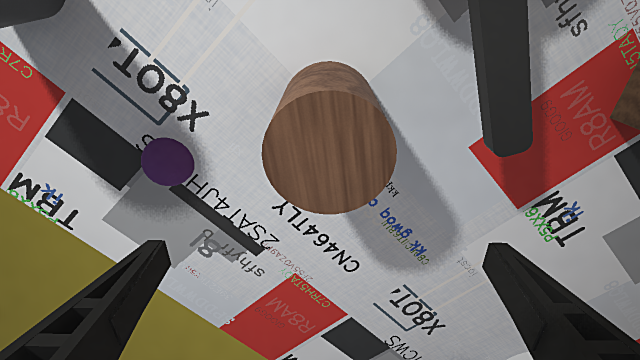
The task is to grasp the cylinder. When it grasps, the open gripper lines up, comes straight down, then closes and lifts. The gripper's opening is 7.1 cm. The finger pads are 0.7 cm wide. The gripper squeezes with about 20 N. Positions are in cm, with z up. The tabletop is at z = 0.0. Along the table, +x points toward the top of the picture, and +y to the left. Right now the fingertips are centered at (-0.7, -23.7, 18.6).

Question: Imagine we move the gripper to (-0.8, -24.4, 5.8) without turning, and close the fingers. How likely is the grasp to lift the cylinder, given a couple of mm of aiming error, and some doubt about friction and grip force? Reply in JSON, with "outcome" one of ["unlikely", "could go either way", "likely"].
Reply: {"outcome": "could go either way"}

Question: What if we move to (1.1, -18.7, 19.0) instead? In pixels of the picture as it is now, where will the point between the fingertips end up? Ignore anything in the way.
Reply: (62, 193)

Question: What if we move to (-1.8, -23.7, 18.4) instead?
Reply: (325, 284)
